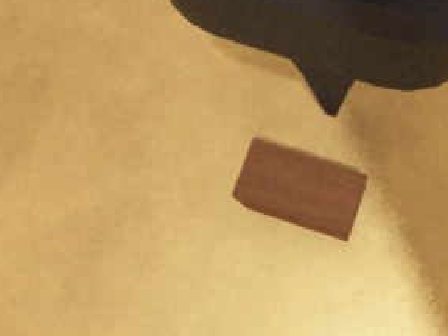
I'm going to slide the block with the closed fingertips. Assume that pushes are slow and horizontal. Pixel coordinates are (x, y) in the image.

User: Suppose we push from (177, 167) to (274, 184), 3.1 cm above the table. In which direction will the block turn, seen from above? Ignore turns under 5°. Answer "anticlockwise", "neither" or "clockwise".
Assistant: neither
